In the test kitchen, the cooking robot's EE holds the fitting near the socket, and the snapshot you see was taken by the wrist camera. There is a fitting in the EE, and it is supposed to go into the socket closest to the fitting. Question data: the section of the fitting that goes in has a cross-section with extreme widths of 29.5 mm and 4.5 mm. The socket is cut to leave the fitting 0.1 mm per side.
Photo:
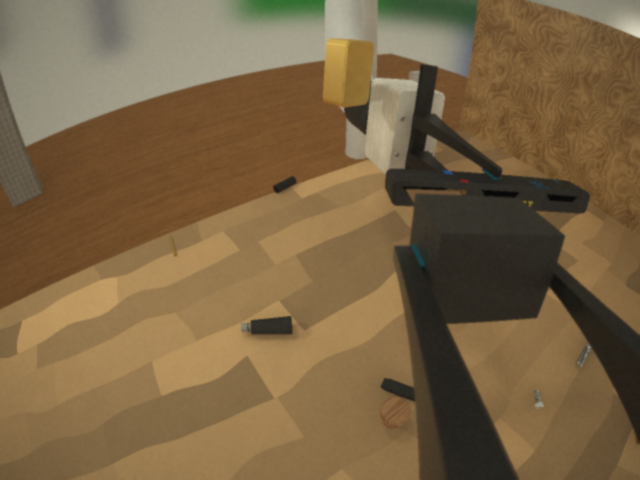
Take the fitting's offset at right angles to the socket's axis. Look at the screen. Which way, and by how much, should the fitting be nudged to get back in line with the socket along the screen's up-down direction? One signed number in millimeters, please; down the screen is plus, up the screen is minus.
+7.3 mm
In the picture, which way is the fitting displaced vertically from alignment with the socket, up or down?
Up
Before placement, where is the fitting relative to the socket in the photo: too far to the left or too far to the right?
It's too far to the left.
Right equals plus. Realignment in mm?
4.3 mm
